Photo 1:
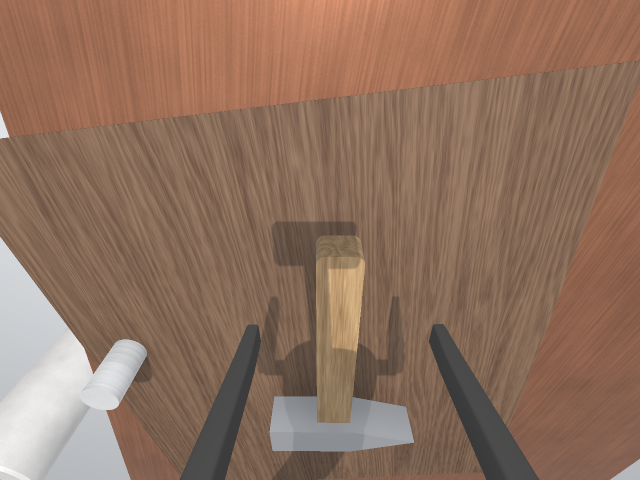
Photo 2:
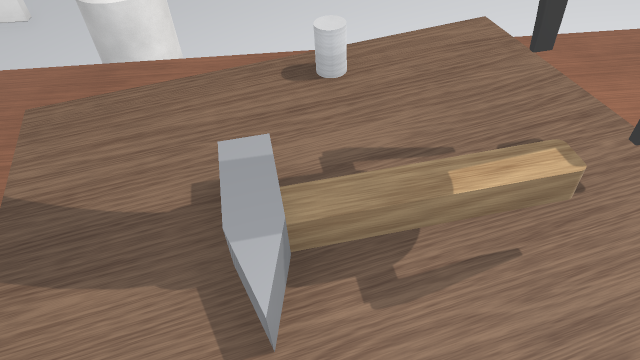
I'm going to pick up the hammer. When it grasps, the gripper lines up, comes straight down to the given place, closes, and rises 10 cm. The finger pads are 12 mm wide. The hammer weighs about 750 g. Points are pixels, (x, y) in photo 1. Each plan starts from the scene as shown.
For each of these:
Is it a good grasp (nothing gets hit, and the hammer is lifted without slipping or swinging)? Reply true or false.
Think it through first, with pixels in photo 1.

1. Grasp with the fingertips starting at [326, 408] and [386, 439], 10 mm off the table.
Way in: a finger hits the hammer at [321, 436].
Answer: false

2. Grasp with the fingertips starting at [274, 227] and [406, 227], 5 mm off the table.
Way in: clear.
Between the pads: nothing. They close 2 mm to the side of it.
Answer: false
